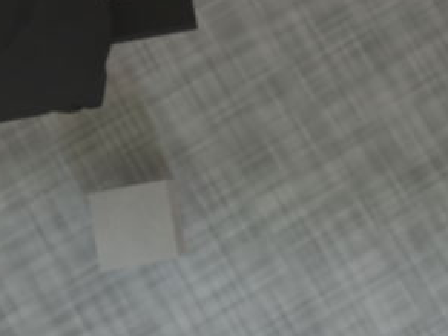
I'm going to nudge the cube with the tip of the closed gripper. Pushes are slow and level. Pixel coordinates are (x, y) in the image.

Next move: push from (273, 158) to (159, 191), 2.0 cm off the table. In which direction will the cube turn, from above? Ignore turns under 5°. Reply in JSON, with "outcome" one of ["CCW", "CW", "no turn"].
{"outcome": "CCW"}
